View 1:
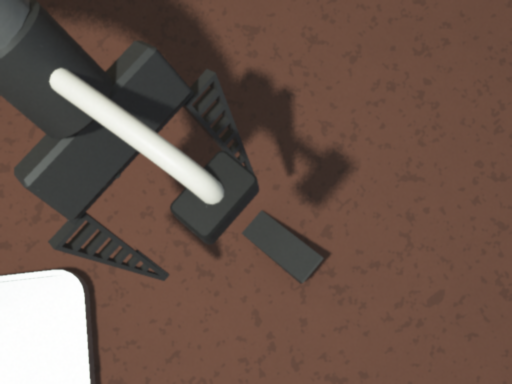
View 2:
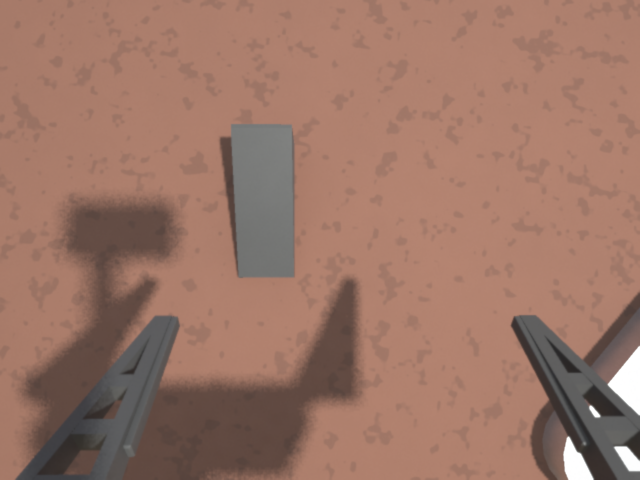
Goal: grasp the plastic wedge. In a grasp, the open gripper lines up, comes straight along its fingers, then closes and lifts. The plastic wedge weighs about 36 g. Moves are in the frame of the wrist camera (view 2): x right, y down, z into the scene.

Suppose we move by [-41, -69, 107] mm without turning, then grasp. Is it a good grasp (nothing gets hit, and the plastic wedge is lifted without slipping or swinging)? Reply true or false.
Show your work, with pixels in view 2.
Open fingertips: [168, 155] and [349, 156]
Their height above the table: 12 mm
Way in: clear.
The fingers overlap it by 17 mm from their tips.
Width at the pads: 29 mm
Once gripped, the pads press on it head-on.
Weight: about 36 g
Center of mass: [265, 187]
The pads can hold that.
Answer: true
